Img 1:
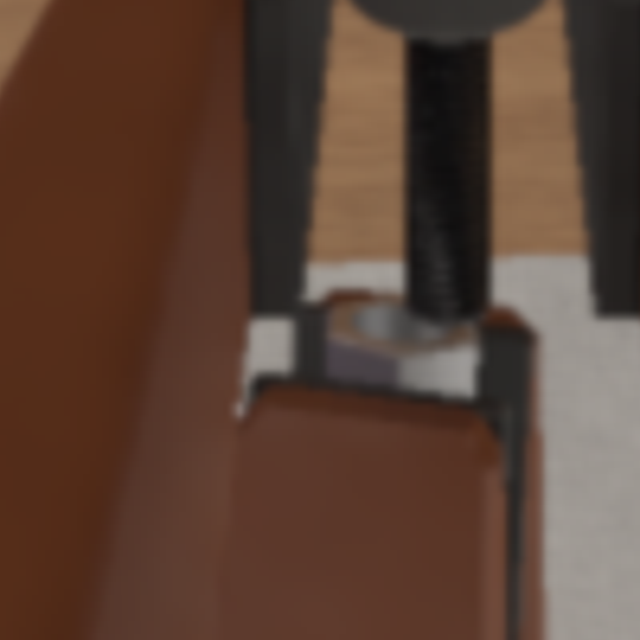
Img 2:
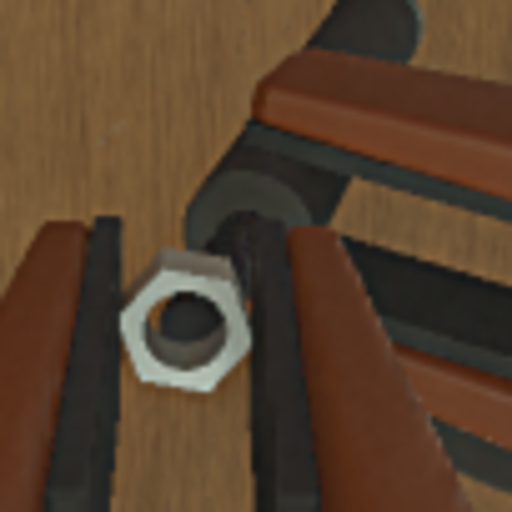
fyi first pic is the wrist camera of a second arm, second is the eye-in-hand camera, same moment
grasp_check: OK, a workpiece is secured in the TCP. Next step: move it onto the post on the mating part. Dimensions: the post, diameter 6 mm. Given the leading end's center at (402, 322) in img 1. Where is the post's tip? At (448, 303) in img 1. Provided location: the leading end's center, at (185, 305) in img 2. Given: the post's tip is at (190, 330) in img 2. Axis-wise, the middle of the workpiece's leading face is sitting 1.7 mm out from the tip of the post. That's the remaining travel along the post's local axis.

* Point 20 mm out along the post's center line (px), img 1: (448, 578)
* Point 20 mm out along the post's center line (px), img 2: (119, 445)
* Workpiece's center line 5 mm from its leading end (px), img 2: (185, 330)
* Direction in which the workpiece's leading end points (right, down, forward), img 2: [0.00, -0.21, 0.98]
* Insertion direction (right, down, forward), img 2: [0.25, -0.21, 0.94]
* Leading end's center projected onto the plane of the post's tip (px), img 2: (191, 297)
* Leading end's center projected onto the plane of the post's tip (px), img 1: (402, 299)

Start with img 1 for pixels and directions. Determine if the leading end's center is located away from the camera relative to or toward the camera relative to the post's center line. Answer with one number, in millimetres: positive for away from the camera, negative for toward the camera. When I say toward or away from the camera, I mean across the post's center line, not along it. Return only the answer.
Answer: 1

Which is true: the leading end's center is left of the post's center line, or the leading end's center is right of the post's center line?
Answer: Left

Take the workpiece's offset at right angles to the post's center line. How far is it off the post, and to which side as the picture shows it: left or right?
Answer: 3 mm to the left

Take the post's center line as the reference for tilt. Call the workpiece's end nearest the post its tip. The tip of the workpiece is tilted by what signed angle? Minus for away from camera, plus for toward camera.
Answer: -14°

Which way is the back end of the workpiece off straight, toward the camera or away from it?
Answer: Toward the camera, by 14°.
